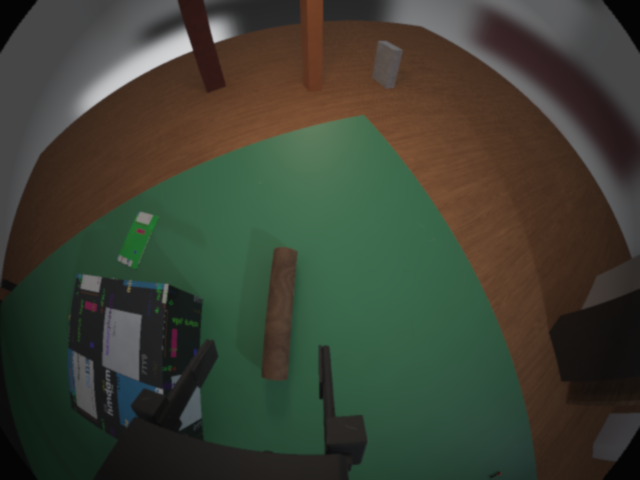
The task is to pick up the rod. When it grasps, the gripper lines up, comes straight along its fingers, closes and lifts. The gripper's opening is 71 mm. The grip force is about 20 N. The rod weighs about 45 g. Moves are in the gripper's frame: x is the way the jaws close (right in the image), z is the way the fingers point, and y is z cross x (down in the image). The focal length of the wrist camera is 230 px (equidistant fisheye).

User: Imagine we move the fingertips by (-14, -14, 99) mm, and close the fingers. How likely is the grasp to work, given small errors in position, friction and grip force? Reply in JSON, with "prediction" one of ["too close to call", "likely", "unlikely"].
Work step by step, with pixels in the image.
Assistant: Open fingertips: (237, 279) and (304, 280)
Their height above the table: 20 mm
Way in: clear.
The fingers overlap it by 13 mm from their tips.
Width at the pads: 25 mm
Once gripped, the pads press on it about 15° from head-on.
Weight: about 45 g
Center of mass: (279, 313)
The pads can hold that.
Answer: {"prediction": "likely"}
